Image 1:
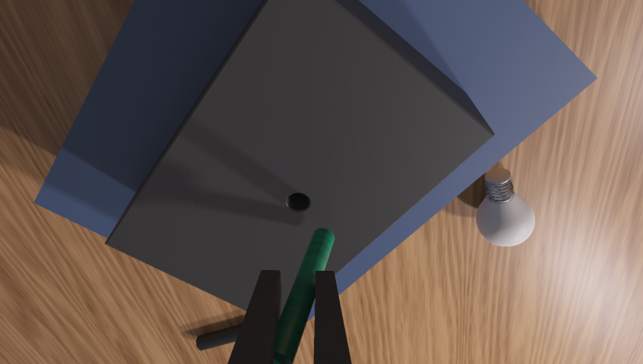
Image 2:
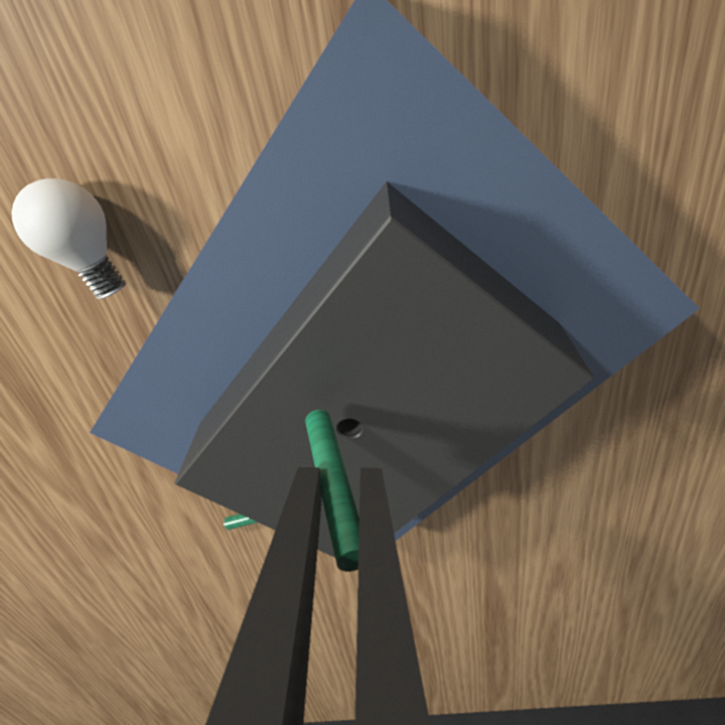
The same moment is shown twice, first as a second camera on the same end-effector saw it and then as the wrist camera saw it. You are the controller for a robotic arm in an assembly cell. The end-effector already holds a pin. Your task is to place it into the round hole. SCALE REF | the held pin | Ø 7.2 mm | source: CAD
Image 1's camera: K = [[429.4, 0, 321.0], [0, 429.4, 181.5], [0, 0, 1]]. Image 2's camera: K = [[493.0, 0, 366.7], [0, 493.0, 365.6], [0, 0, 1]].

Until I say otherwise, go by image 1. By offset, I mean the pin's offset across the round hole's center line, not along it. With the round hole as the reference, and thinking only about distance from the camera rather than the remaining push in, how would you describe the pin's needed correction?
Closer to the camera
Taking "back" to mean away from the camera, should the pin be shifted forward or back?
forward
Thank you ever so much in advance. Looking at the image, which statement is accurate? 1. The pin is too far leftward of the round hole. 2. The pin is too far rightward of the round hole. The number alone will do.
2
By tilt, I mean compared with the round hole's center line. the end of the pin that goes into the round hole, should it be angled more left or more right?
left
